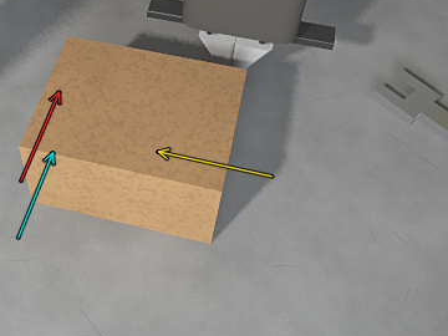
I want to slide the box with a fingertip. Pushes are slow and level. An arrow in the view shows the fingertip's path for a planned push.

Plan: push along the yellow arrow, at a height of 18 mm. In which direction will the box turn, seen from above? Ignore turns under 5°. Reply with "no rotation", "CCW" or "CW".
no rotation
